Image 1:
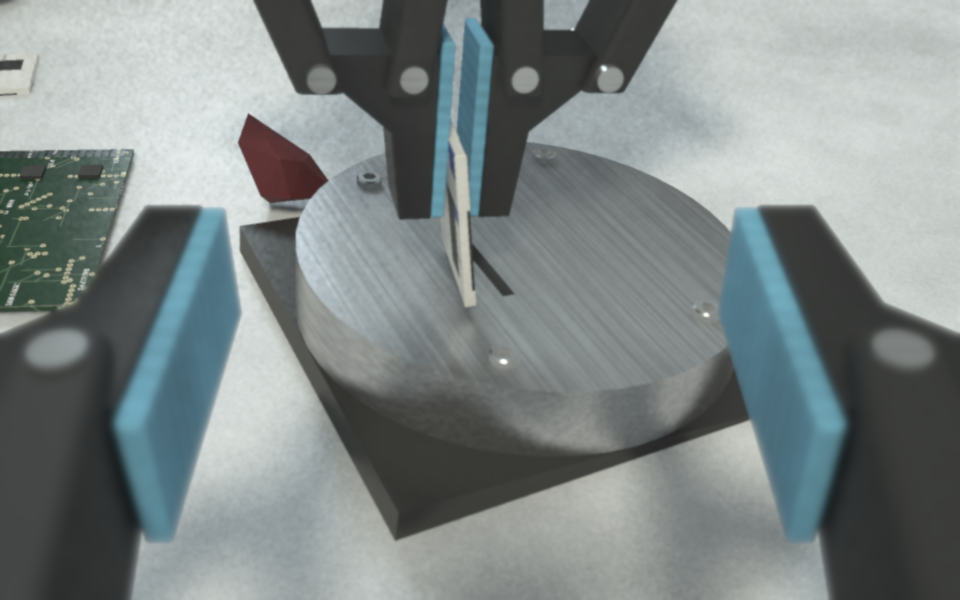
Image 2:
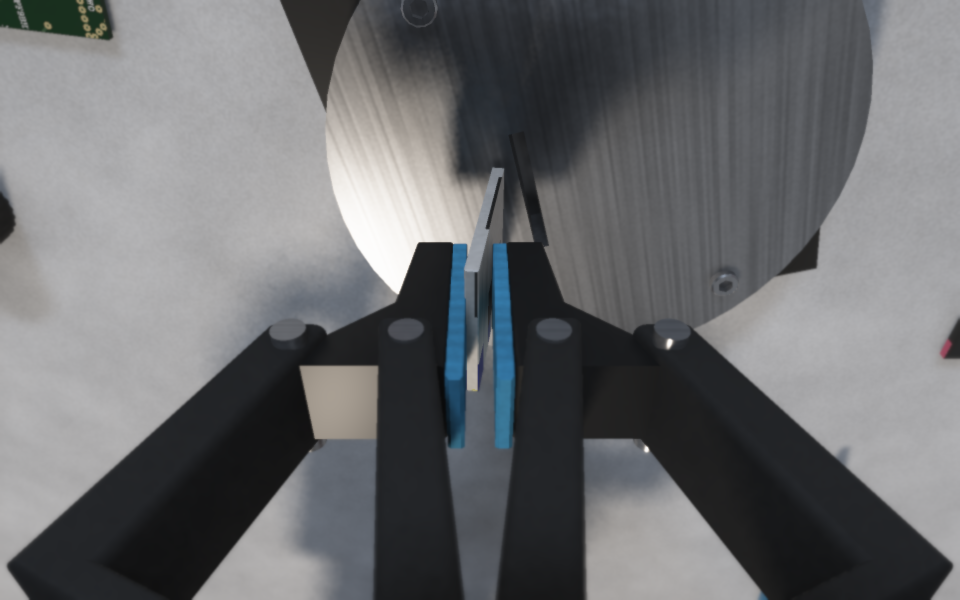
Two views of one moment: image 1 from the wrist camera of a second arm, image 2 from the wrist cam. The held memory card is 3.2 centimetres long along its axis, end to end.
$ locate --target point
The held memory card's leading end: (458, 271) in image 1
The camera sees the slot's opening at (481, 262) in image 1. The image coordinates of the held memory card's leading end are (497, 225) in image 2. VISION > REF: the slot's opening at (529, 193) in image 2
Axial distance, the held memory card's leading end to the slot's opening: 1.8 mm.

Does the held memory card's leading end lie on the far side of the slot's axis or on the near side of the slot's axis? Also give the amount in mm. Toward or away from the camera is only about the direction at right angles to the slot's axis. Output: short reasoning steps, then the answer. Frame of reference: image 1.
Image 1: leading end at (458, 271), slot at (481, 262)
Image 2: leading end at (497, 225), slot at (529, 193)
Let g be the gap along the axis, d the offset away from image 1's camera, and s the offset to the right in image 1
s ≈ -4.3 mm
In image 1 it looks -2.4 mm out along the axis: 0.84 g + 0.54 d + 0.01 s = -2.4
In image 2 it looks 4.9 mm out along the axis: 0.49 g - 0.79 d + 0.37 s = 4.9
Solving: g = 1.8 mm, d = -7.1 mm
Answer: near side, 7.1 mm

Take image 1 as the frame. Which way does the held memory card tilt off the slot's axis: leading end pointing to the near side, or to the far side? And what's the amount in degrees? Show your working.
If it were straight, the held memory card would be seen about 57° from end-on
It's seen about 55° from end-on
Its back end leans 57 - 55 = 2° to the near side, so its leading end points to the far side
Answer: far side, 2°

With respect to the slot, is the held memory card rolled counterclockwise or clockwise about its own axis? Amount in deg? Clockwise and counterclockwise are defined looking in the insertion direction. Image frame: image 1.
clockwise, 14°

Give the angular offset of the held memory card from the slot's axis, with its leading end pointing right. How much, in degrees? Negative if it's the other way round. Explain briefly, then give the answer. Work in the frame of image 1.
Leading end at (458, 271)
20 mm back along its center line: (451, 182)
If it were straight, that would be at (468, 181)
The difference has a component of 16.2 px left
At about 5.41 px/mm, that's 16.2 / 5.41 = 3.0 mm
Its back end leans asin(3.0 / 20) = 9° that way, so its leading end points right
Answer: 9
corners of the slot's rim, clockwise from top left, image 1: (449, 232), (461, 230), (515, 294), (502, 296)
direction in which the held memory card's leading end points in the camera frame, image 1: [0.05, 0.80, 0.59]
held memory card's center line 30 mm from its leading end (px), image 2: (473, 327)
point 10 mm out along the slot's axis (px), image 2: (534, 221)
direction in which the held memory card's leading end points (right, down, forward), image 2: [0.14, -0.61, 0.78]
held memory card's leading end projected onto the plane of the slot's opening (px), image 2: (497, 220)
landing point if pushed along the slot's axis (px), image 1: (457, 279)
